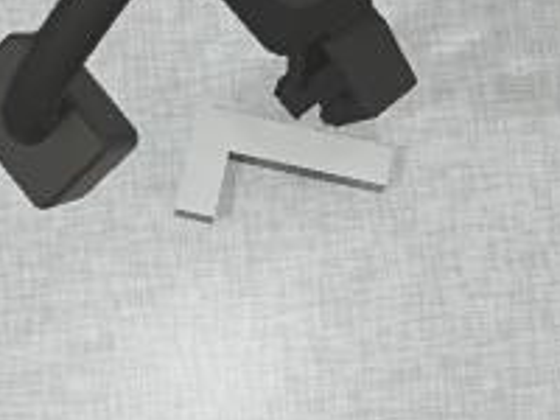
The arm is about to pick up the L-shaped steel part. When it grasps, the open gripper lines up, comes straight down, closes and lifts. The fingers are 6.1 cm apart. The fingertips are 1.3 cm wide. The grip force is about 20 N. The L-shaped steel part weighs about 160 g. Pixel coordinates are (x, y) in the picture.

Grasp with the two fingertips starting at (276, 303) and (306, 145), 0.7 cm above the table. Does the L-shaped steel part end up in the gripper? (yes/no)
no
